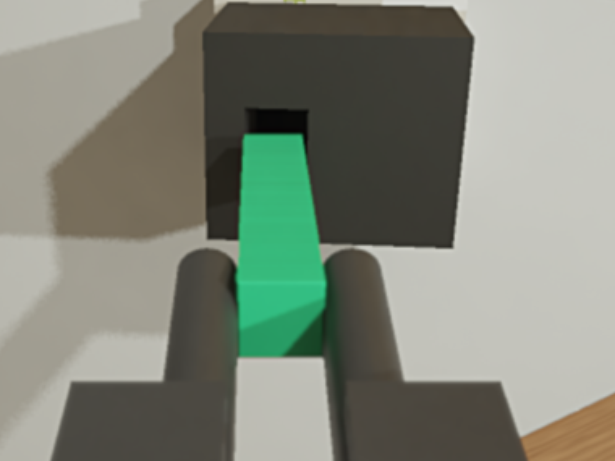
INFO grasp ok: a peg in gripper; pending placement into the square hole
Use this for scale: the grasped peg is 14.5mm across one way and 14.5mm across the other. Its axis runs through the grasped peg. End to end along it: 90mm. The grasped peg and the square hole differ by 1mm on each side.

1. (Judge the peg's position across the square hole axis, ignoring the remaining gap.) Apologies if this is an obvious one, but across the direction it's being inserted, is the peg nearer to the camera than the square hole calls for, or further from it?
further
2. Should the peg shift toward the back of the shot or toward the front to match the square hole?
Toward the front
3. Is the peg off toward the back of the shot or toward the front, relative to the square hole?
Toward the back
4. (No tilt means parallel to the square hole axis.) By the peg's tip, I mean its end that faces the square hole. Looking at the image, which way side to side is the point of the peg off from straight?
Left
